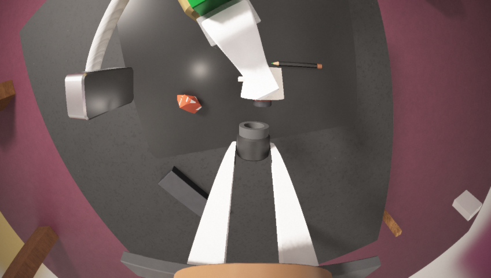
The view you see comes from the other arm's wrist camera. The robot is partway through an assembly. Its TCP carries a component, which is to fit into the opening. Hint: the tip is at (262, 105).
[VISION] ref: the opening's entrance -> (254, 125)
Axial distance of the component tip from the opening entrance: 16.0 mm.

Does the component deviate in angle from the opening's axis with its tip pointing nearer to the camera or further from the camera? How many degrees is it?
1° further
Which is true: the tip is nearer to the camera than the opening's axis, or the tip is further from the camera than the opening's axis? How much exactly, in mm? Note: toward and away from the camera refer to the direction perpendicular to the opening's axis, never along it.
Can't tell exactly from this view: probably between 10 mm nearer and 1 mm further. A closer look or another angle would help.
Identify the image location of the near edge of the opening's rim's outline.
(253, 128)
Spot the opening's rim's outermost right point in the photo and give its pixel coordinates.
(263, 125)
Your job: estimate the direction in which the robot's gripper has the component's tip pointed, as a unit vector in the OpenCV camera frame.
[-0.02, 0.93, 0.36]
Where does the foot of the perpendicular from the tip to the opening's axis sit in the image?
(255, 104)
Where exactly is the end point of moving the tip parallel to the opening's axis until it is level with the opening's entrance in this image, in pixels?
(260, 127)
